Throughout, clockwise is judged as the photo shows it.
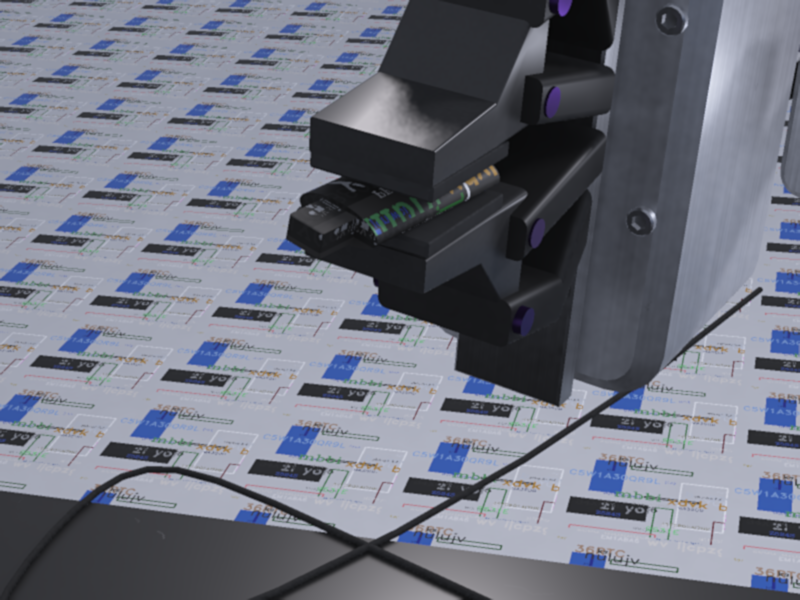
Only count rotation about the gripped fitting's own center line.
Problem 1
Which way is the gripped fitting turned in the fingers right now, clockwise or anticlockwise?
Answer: clockwise
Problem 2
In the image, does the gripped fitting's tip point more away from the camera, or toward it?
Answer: toward
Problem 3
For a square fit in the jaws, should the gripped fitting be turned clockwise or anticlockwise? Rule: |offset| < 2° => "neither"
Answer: anticlockwise
